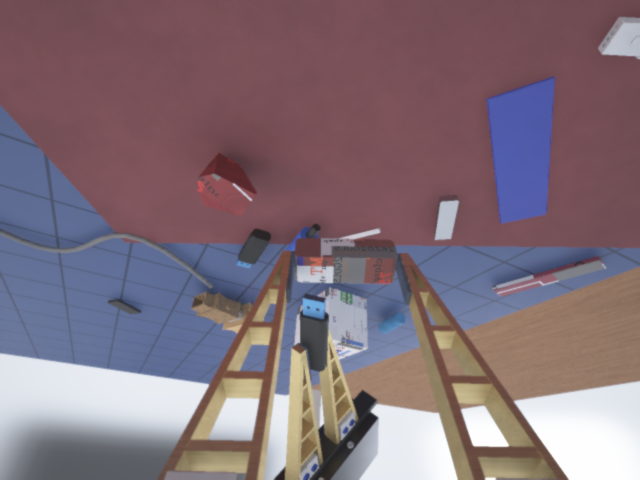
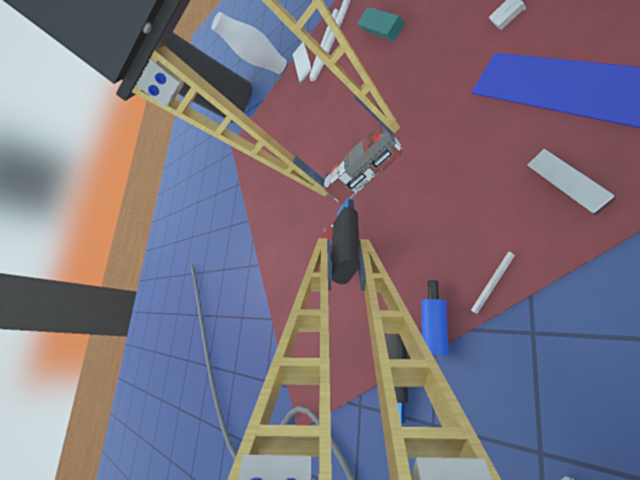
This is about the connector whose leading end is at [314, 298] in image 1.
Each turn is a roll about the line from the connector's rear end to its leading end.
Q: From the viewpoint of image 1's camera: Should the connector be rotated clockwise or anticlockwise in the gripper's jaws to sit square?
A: clockwise
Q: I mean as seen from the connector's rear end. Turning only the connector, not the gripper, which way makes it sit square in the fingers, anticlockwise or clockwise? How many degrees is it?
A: anticlockwise, 25°
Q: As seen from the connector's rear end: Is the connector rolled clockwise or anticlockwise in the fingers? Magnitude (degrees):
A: clockwise, 25°
